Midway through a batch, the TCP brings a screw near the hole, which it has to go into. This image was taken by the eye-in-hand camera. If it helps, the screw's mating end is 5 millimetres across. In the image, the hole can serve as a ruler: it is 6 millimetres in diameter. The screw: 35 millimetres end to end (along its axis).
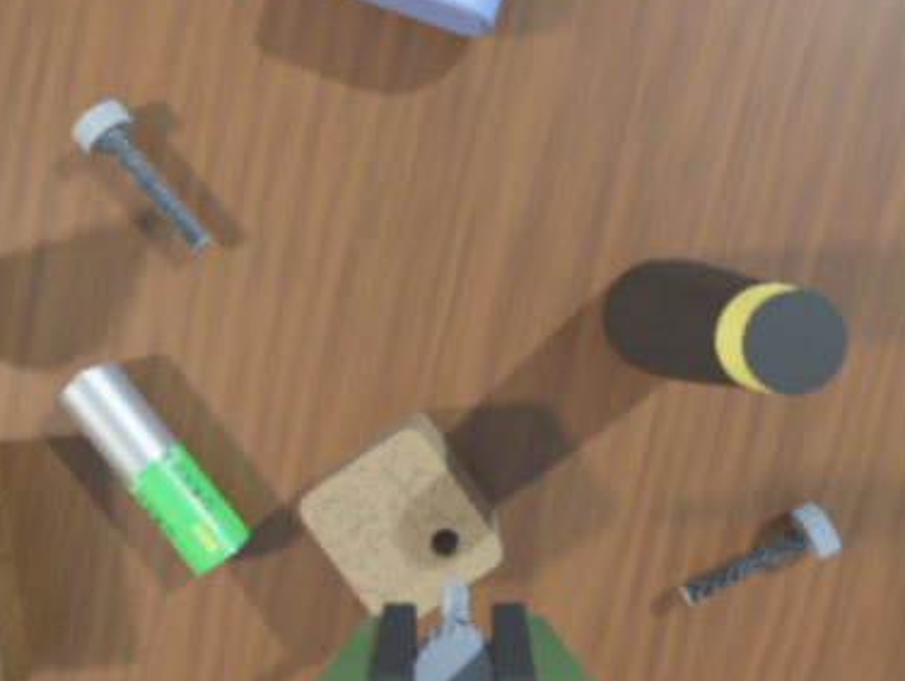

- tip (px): (453, 592)
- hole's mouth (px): (445, 543)
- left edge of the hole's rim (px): (431, 542)
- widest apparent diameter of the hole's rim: 29 px
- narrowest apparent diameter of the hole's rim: 28 px
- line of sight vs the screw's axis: 19°
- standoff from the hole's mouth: 18.1 mm
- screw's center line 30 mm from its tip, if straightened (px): (453, 658)
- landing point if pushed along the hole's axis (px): (453, 562)
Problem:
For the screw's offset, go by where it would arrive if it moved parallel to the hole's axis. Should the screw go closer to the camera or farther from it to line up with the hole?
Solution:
Closer
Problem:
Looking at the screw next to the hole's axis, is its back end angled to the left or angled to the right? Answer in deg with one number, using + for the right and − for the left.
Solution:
0
